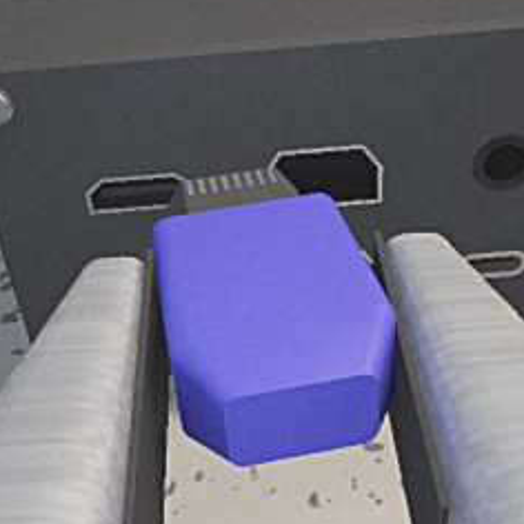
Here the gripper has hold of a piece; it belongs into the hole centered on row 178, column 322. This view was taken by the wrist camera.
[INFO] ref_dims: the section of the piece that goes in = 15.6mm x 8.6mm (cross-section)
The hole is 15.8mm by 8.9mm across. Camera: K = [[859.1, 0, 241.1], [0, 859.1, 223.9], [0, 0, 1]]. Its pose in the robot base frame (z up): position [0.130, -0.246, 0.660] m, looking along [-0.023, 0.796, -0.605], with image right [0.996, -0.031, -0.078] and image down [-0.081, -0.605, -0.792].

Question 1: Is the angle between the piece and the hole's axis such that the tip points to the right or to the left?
Left
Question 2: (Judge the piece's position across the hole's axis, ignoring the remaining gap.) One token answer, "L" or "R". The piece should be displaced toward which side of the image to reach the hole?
R
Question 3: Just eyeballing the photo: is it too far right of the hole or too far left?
It's too far left.
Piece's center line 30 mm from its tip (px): (285, 366)
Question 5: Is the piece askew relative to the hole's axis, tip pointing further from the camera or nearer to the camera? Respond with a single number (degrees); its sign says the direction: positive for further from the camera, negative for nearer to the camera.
6.5
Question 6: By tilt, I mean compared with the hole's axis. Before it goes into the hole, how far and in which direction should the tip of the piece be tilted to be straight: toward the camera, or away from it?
6.5° toward the camera
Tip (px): (231, 205)
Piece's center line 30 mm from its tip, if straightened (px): (238, 402)
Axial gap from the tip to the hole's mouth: 17.3 mm
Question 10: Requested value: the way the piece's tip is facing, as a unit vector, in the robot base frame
[-0.15, 0.98, -0.12]
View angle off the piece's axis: 29.6°
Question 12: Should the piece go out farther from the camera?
Yes
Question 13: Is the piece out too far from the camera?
No
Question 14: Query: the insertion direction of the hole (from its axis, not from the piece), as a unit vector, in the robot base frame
[0.00, 1.00, 0.00]
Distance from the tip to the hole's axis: 15.3 mm
